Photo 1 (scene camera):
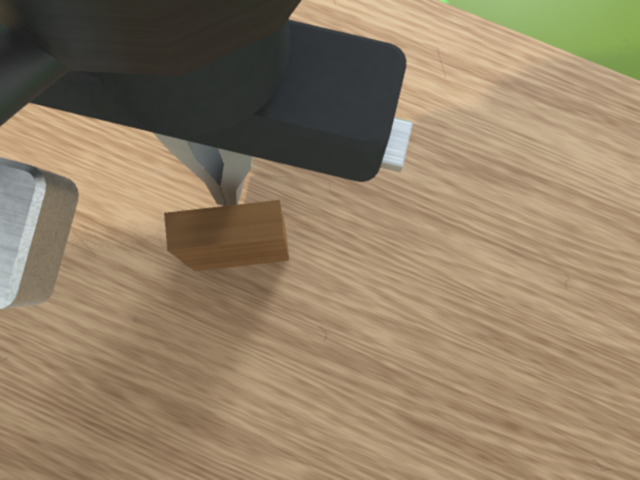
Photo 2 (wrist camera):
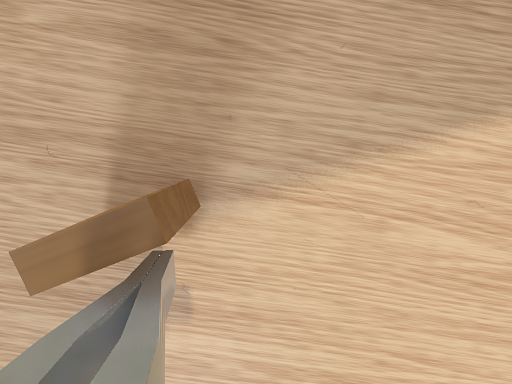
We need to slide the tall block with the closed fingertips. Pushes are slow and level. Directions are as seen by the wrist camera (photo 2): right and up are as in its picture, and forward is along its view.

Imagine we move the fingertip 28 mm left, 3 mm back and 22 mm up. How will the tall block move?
It slides, and turns clockwise by about 40° (seen from above).

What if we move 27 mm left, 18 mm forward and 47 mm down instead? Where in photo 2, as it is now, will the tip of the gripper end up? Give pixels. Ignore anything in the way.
[116, 361]

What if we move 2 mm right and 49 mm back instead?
[126, 307]
